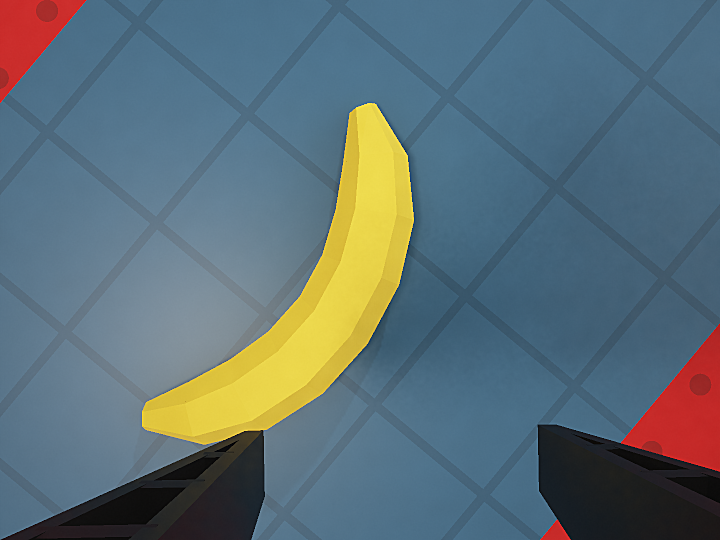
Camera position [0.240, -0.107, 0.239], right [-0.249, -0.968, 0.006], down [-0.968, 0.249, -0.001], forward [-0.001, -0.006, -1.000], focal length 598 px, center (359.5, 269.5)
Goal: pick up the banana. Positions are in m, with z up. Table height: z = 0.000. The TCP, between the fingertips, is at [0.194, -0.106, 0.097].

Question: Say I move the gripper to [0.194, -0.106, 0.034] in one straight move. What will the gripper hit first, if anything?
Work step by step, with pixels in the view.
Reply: Path of the gripper's tip: [401, 460] to [387, 402]
Height above the table: 0.097 m to 0.034 m
Nothing is in the way.
Answer: Nothing
